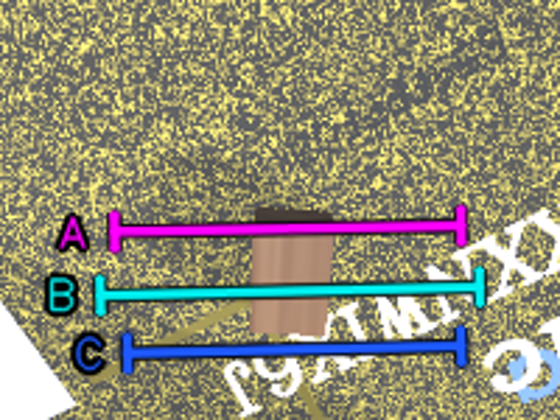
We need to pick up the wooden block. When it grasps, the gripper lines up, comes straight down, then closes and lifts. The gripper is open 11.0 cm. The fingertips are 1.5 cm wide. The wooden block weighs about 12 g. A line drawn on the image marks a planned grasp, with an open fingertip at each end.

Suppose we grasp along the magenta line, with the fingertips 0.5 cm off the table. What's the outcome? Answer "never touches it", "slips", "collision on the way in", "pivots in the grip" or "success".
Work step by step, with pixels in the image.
Open fingertips: (114, 231) and (461, 225)
Way in: clear.
The fingers overlap it by 2.1 cm from their tips.
Width at the pads: 2.4 cm
Once gripped, the pads press on it head-on.
Weight: about 12 g
Center of mass: (290, 271), 1.2 cm horizontally from the middle of where it's gripped
The pads can hold that.
Answer: success
